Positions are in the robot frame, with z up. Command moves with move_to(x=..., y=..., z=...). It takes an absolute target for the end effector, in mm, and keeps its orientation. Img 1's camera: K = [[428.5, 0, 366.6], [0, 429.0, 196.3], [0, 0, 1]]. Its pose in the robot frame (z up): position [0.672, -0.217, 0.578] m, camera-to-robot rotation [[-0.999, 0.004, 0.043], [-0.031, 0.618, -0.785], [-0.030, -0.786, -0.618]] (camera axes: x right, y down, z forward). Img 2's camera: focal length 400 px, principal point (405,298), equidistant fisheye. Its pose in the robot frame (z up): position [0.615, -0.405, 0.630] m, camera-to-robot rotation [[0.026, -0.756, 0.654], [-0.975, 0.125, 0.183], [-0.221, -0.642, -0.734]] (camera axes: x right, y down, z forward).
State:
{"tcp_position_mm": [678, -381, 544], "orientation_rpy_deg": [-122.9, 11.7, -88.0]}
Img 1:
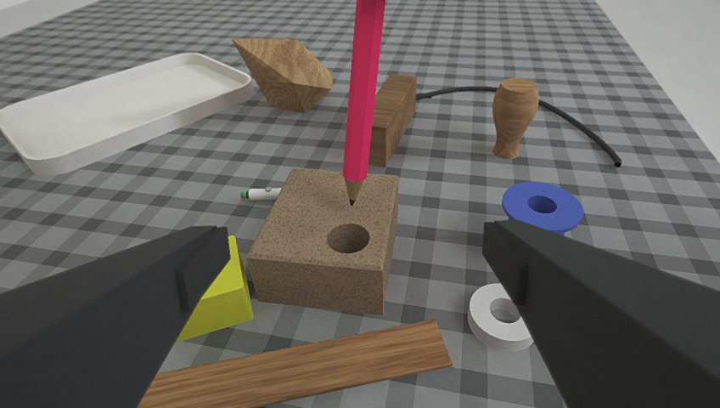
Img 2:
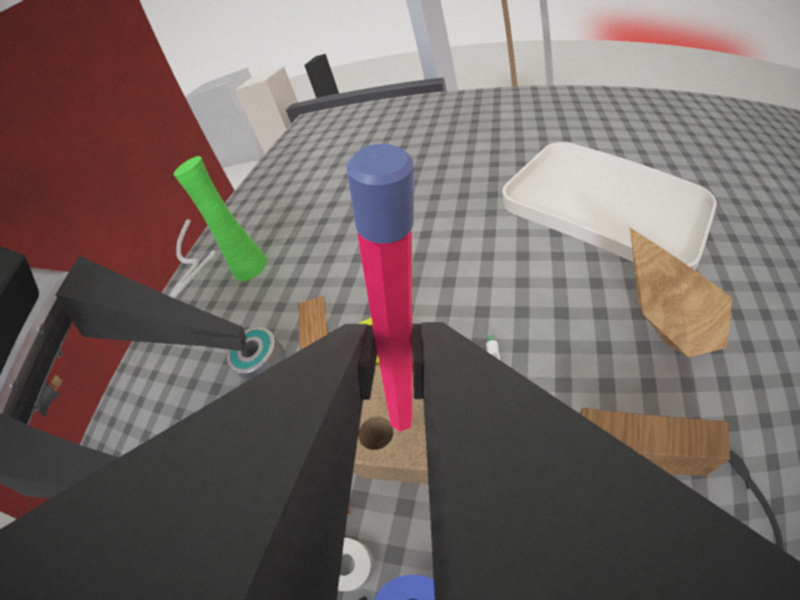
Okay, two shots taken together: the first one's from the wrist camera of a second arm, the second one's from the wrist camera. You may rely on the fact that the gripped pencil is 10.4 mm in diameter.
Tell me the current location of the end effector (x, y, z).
[678, -381, 544]

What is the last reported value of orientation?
[-122.9, 11.7, -88.0]

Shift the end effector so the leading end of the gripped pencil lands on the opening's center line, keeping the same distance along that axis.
move_to(x=679, y=-366, z=544)
